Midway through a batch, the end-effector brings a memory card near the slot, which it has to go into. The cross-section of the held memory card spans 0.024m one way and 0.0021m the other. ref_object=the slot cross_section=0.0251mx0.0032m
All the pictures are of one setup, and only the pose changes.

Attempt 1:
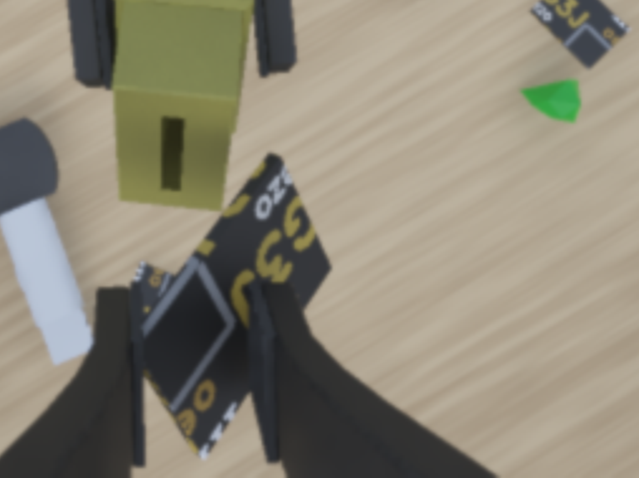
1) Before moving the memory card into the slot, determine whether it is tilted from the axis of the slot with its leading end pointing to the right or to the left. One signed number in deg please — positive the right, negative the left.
31

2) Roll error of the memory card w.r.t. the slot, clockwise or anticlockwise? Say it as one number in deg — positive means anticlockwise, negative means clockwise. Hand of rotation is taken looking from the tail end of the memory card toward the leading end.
28
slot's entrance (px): [171, 155]

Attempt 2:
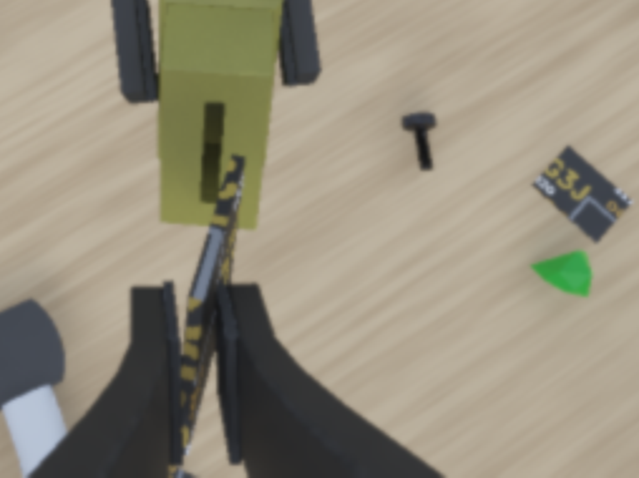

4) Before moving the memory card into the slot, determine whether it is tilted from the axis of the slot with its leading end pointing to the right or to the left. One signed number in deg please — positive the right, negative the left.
9

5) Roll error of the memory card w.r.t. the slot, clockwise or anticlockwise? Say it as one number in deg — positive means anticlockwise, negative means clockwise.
-1
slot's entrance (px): [211, 154]
